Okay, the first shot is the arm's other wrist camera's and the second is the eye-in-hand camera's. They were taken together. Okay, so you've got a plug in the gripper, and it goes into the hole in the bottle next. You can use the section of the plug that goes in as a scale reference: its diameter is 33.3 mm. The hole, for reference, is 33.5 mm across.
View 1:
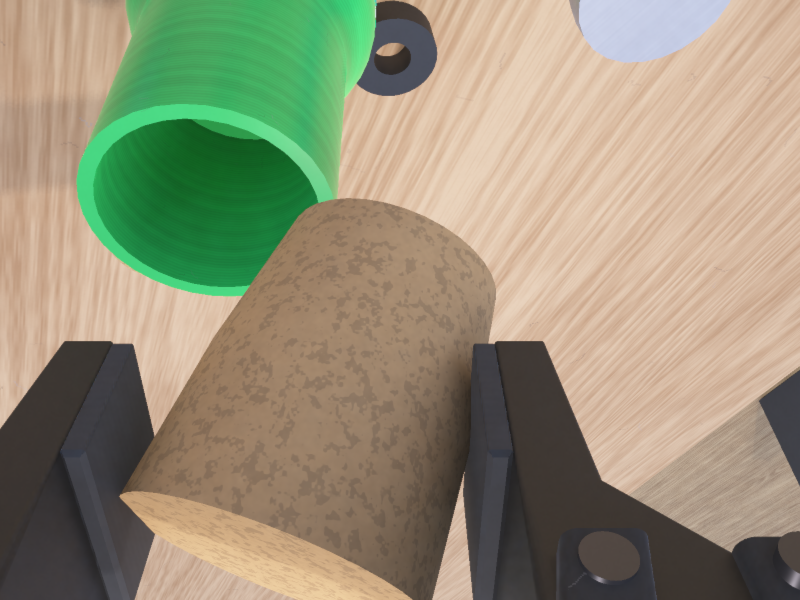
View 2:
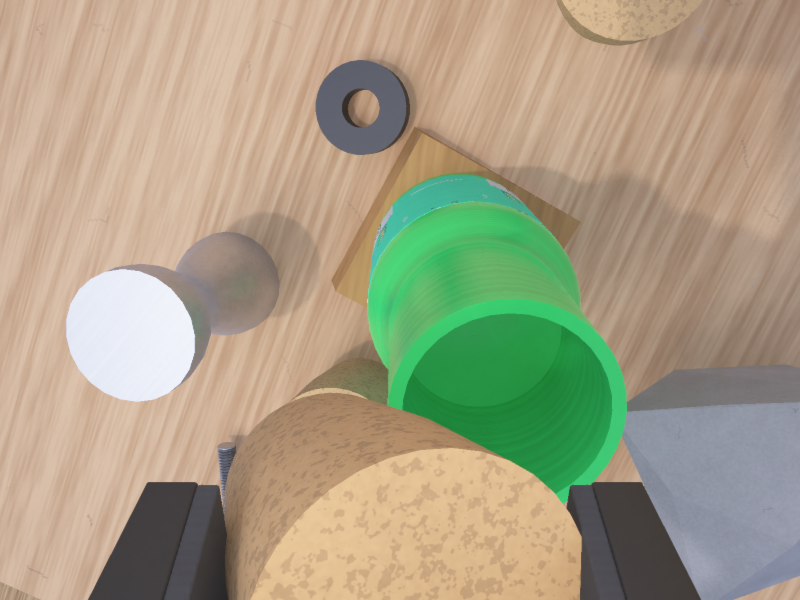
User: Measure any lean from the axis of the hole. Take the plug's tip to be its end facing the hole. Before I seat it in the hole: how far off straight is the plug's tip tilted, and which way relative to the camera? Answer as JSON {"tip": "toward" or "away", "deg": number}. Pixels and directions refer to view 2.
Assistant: {"tip": "away", "deg": 8.8}
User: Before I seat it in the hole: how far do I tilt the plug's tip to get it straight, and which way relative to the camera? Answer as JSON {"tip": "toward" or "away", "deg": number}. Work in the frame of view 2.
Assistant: {"tip": "toward", "deg": 8.8}
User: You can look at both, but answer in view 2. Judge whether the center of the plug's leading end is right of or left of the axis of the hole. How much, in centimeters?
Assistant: 2.8 cm left
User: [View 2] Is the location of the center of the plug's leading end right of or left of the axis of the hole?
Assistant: Left
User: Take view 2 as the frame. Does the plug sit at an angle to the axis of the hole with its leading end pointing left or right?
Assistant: Left
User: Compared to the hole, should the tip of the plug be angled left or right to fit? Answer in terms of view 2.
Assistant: Right.
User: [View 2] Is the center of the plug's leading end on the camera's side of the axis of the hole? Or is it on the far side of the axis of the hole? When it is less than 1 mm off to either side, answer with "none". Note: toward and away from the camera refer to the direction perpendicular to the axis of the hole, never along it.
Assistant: Far side
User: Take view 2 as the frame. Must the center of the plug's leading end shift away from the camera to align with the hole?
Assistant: No
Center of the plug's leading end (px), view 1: (391, 271)
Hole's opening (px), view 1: (208, 211)
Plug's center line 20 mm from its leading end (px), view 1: (337, 402)
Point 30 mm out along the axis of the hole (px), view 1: (172, 373)
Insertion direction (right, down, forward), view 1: [0.00, -0.75, 0.66]
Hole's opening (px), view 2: (507, 413)
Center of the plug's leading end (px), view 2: (326, 491)
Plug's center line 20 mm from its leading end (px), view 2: (367, 547)
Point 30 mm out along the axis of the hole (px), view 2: (540, 515)
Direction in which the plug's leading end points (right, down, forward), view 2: [-0.32, -0.11, 0.94]
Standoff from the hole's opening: 1.7 cm
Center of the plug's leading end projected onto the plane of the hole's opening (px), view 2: (334, 438)
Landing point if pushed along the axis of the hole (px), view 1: (392, 189)
